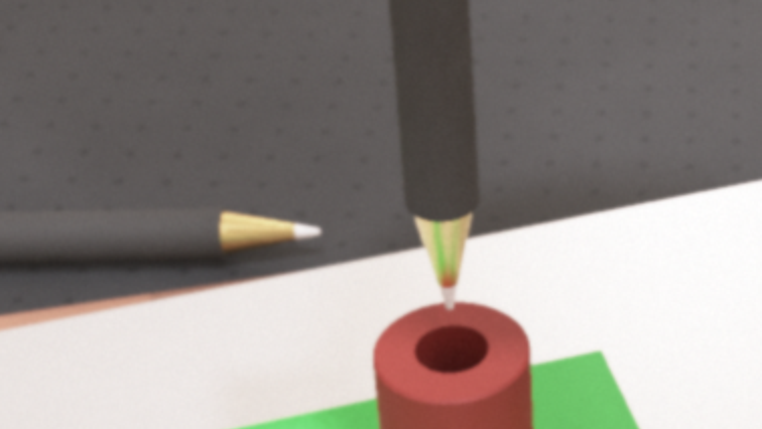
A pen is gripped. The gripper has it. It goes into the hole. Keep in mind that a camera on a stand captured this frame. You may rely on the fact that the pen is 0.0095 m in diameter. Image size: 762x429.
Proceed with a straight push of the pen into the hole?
Yes. It's lined up and straight, so guide it straight in.

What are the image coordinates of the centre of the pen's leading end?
[449, 307]

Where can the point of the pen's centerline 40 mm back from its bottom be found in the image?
[432, 52]

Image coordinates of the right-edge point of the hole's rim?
[488, 346]

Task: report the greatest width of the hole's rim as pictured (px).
75 px

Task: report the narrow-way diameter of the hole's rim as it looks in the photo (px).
48 px

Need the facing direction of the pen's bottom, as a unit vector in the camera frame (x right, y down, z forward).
[-0.02, 0.81, 0.58]

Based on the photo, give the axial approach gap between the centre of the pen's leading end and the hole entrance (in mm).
7.2 mm

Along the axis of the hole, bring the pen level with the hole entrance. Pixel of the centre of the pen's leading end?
[452, 348]
